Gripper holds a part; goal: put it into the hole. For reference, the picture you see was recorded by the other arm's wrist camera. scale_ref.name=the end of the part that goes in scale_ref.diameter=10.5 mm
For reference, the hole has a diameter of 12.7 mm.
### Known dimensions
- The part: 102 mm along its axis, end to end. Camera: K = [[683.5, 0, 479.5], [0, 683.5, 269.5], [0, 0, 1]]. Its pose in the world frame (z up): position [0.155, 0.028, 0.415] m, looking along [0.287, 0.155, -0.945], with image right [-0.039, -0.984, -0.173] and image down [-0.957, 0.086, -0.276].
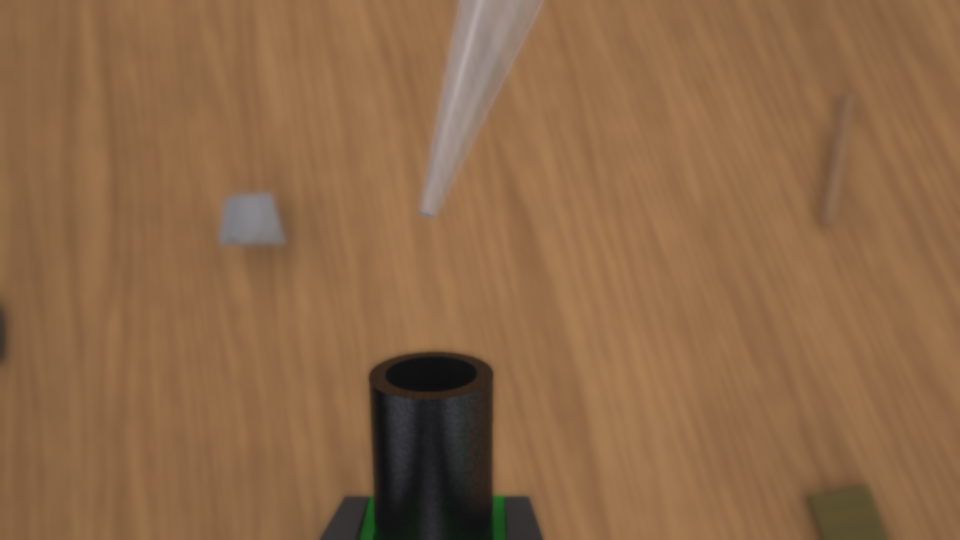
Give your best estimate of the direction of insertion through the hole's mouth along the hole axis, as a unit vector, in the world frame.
[-0.86, 0.12, -0.49]

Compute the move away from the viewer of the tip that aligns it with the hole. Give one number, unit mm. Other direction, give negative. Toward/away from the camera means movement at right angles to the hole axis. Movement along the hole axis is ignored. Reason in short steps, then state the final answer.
Tip at (427, 214), hole at (431, 373)
Gap along the axis ≈ 23.0 mm
Pushed straight in, it lands at (430, 395)
Its miss has a component of 22.6 px toward the viewer
Scale that way ≈ 3.04 px/mm
Offset = 22.6 / 3.04 = 7.4 mm
Answer: 7.4

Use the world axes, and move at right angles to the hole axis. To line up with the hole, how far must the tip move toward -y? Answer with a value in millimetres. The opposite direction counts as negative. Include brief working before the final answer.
Move to the right ≈ 0.1 mm, along [0.00, -0.97, -0.24]
Move away from the viewer ≈ 7.4 mm, along [0.51, 0.21, -0.84]
y: 0.1 × -0.97 + 7.4 × 0.21 = 1.5 mm
Answer: -1.5

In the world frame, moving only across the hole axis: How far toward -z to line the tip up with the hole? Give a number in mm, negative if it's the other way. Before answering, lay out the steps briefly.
Move to the right ≈ 0.1 mm, along [0.00, -0.97, -0.24]
Move away from the viewer ≈ 7.4 mm, along [0.51, 0.21, -0.84]
z: 0.1 × -0.24 + 7.4 × -0.84 = -6.2 mm
Answer: 6.2

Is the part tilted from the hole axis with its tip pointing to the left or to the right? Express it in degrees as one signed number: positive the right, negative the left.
-19

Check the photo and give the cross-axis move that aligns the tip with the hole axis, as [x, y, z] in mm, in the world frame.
[3.8, 1.4, -6.2]

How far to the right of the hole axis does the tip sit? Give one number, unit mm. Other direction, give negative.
-0.1
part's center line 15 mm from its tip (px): (469, 91)
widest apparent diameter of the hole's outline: 93 px
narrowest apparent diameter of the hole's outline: 36 px
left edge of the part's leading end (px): (418, 212)
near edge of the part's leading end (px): (427, 216)
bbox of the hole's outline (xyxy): [384, 356, 477, 392]
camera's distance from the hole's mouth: 9.5 cm
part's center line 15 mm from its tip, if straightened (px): (424, 83)
